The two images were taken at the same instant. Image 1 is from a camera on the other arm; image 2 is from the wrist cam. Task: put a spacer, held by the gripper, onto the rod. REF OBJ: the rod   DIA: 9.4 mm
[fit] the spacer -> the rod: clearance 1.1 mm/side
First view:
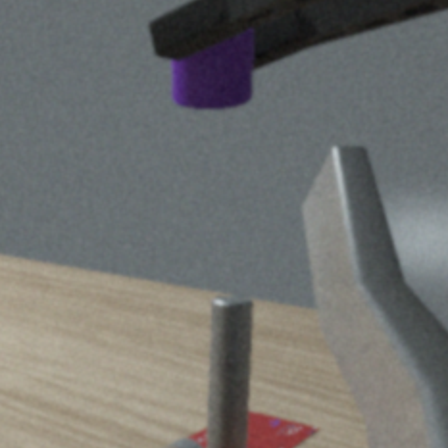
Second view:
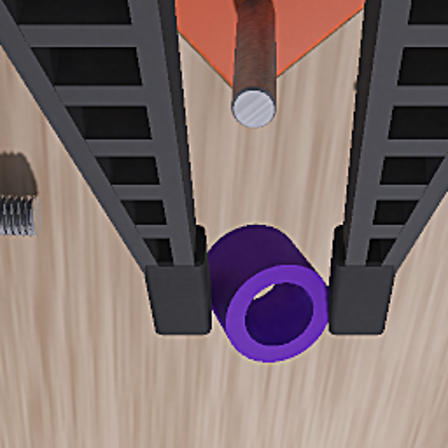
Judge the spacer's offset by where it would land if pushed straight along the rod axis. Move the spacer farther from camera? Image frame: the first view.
No

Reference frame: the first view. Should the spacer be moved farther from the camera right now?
No

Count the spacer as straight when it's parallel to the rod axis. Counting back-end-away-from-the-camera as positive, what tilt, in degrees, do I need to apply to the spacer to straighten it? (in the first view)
21 degrees

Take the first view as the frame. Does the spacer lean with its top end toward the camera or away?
toward

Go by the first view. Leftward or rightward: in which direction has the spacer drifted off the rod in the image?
Leftward
